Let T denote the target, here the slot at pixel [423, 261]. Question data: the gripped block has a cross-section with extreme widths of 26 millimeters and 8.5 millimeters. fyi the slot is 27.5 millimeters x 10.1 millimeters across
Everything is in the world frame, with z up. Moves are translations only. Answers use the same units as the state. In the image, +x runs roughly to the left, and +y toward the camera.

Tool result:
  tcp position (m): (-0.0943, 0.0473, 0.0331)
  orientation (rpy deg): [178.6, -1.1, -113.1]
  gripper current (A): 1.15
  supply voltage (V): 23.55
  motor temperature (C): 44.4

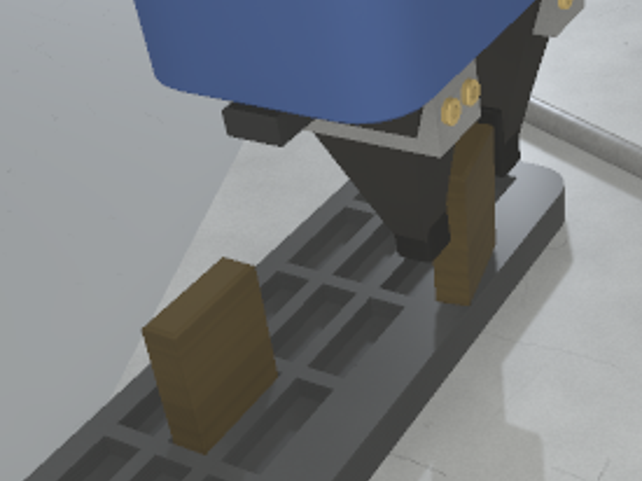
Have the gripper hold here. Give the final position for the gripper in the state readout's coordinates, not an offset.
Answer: (-0.0943, 0.0473, 0.0331)

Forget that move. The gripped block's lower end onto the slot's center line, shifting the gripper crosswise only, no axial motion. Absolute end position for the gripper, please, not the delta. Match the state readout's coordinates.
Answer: (-0.0826, 0.0410, 0.0331)
